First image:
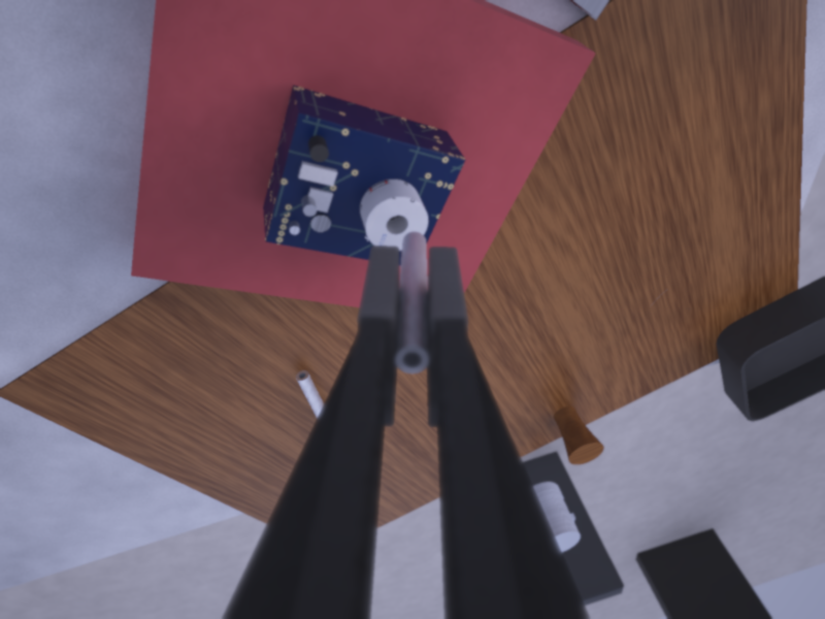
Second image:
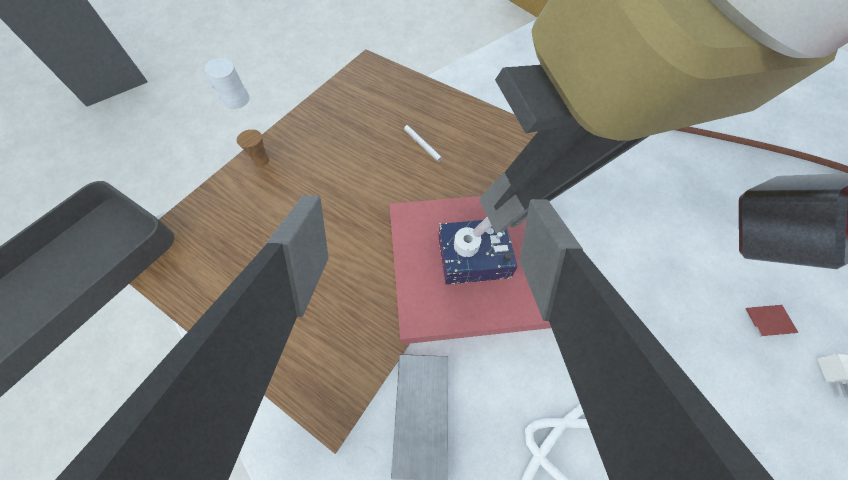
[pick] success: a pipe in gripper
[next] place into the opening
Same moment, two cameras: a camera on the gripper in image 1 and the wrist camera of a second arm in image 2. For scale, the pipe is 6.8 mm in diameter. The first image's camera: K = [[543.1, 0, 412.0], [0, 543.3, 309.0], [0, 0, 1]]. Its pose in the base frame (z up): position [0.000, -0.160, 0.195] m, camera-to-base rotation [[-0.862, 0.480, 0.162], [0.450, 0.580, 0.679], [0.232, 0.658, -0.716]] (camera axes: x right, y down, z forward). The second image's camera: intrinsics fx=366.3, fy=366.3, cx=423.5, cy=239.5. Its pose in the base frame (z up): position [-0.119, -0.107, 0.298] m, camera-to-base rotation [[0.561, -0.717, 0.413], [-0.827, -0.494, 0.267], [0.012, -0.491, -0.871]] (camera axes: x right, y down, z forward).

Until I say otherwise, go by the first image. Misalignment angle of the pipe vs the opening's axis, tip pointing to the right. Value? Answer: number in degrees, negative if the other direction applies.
+9
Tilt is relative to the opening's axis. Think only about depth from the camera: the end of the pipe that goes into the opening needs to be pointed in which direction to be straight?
Toward the camera
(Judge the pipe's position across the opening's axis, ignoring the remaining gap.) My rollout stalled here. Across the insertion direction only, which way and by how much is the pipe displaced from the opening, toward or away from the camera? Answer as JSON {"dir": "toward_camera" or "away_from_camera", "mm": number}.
{"dir": "toward_camera", "mm": 8}
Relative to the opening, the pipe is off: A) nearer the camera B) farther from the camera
A
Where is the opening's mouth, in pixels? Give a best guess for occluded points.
(397, 225)
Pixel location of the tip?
(414, 242)
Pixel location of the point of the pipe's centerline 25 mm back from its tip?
(413, 281)
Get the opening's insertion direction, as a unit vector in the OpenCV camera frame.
[-0.23, -0.66, 0.72]
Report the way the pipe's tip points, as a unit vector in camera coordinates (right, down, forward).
[0.01, -0.49, 0.87]
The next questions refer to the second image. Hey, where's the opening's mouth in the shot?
(468, 238)
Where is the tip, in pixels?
(476, 232)
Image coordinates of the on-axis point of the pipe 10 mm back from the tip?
(483, 226)
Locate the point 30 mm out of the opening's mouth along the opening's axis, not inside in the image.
(473, 217)
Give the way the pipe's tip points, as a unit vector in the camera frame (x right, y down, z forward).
[-0.33, 0.39, 0.86]
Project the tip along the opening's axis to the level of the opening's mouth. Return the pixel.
(473, 246)
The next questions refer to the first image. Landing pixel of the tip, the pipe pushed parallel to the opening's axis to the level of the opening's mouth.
(398, 203)
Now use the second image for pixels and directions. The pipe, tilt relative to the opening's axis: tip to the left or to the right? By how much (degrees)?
left, 19°
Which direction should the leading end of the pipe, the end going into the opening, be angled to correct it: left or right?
right
